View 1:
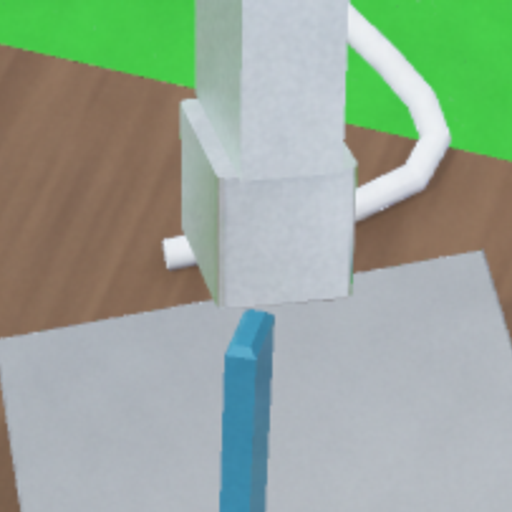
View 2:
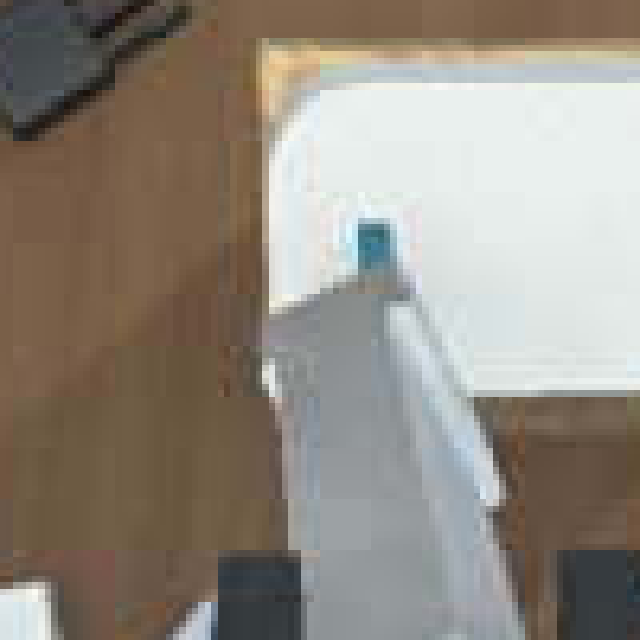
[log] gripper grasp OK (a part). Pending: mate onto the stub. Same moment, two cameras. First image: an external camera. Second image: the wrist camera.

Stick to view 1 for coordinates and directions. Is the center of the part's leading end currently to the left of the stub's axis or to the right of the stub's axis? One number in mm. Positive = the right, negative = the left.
1.3
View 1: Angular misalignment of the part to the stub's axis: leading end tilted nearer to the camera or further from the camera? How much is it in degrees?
nearer, 3 degrees
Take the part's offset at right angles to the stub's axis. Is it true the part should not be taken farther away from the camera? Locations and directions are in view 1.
No
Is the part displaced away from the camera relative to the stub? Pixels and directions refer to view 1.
No
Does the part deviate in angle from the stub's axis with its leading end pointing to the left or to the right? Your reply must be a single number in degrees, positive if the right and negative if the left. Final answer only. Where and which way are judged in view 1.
1
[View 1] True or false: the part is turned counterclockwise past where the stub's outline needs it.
True
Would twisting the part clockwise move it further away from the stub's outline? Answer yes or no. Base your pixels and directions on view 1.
No
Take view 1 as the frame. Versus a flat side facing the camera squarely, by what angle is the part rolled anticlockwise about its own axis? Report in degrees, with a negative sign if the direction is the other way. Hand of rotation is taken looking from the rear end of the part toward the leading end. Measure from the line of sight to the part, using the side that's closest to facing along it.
13
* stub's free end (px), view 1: [250, 328]
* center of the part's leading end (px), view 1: [264, 261]
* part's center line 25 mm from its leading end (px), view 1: [267, 42]
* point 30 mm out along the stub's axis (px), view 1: [260, 80]
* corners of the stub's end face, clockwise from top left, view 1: [250, 309], [265, 311], [250, 347], [234, 345]
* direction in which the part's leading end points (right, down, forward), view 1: [0.00, 0.82, 0.58]
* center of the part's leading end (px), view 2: [374, 383]
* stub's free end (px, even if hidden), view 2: [388, 372]
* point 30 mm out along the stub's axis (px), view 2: [398, 464]
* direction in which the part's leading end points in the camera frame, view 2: [-0.10, -0.34, 0.94]
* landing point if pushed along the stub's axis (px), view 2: [371, 357]
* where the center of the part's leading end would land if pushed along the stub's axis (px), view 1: [261, 337]
